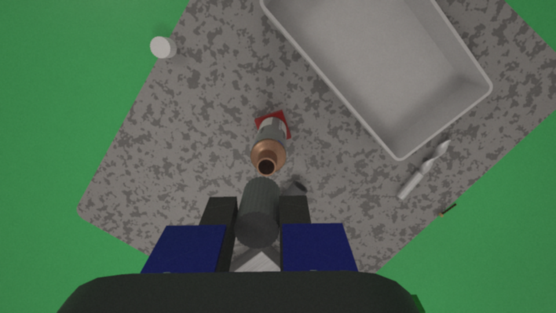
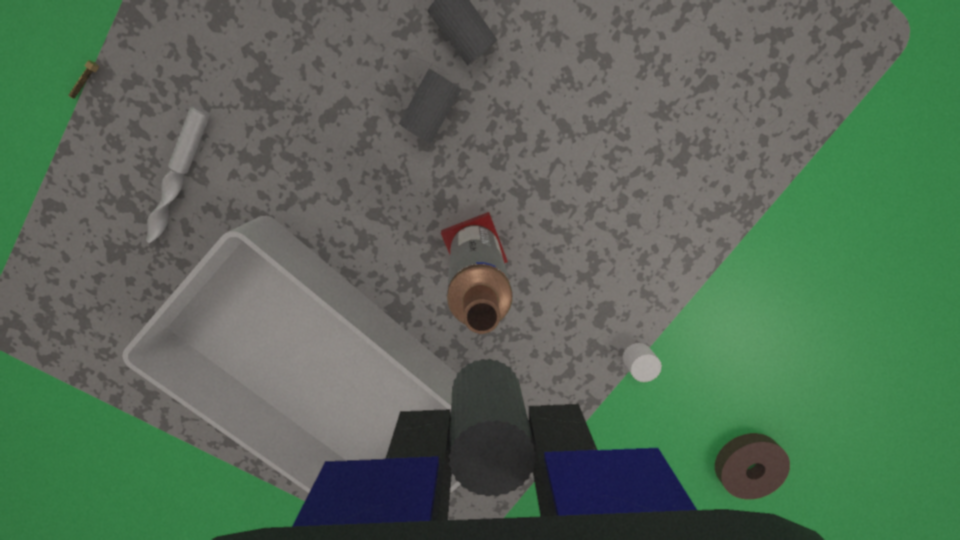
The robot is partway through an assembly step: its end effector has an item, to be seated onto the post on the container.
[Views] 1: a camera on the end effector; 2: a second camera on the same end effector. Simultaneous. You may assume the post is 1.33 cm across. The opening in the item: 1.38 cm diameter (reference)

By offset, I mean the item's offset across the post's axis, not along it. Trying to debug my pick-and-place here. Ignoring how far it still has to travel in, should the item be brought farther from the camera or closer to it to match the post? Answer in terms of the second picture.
Closer
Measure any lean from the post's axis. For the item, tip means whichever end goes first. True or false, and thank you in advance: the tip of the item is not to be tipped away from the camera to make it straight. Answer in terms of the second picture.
True
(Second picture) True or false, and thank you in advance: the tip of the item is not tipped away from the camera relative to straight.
False
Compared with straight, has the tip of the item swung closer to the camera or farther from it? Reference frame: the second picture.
farther
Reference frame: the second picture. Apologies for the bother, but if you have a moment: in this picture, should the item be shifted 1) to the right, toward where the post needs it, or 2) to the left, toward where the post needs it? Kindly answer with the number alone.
1
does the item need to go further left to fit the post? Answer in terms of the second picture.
no
